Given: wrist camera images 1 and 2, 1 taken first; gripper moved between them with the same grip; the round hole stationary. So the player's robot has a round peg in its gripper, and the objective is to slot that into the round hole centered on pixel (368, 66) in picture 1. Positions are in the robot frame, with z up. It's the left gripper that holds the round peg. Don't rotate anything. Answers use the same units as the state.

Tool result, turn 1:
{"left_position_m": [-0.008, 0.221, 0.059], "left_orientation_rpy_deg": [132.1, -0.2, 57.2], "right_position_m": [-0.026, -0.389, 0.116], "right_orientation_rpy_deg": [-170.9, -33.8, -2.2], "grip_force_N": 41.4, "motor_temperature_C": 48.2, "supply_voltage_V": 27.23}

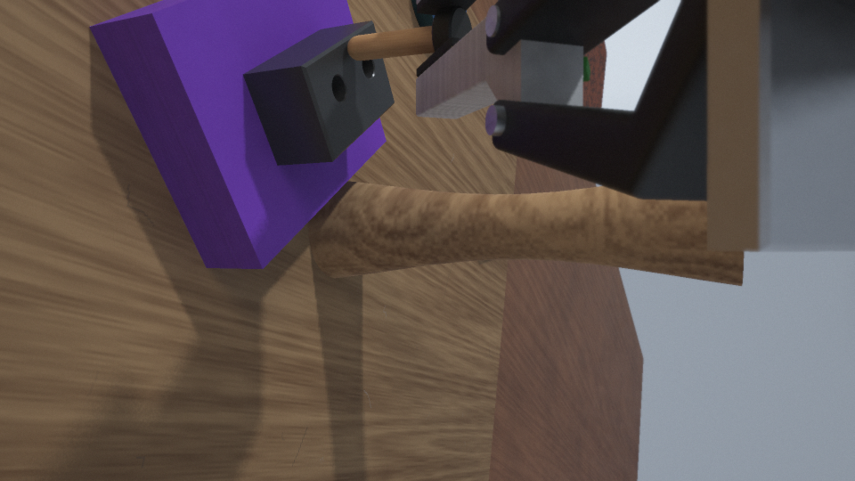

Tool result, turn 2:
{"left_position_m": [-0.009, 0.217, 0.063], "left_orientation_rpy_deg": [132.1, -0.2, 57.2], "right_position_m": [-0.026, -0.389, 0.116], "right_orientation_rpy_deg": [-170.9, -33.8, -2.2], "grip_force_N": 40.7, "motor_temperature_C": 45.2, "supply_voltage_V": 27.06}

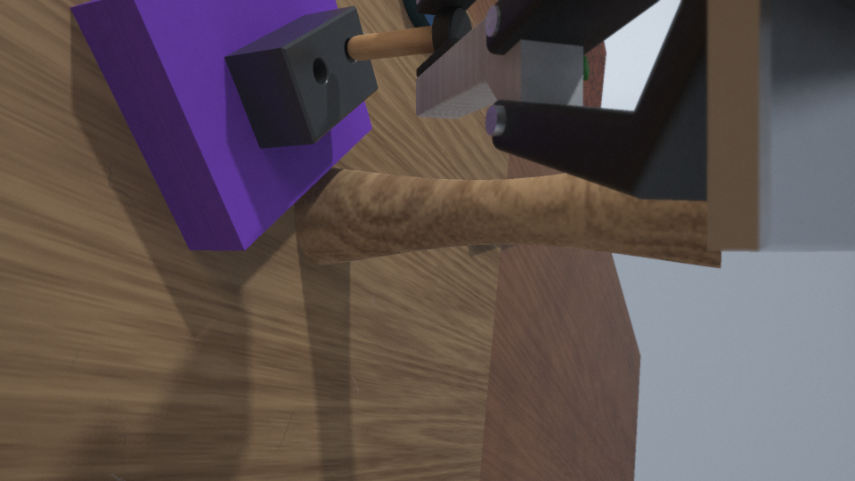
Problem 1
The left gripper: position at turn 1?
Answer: [-0.008, 0.221, 0.059]

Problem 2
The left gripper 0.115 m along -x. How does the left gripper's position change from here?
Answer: [-0.115, 0.000, 0.000]
